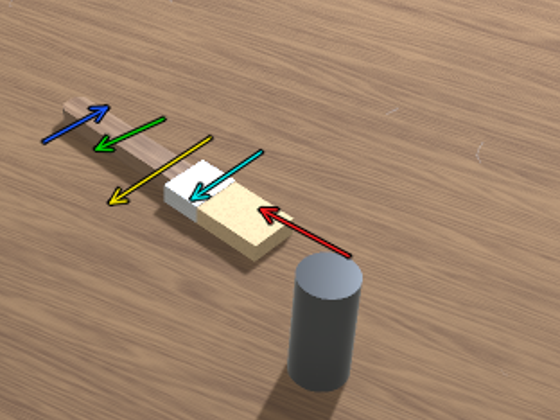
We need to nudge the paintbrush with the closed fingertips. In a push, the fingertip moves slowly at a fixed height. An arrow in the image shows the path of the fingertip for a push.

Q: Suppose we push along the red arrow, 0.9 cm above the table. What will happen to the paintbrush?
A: It slides along with almost no turn.
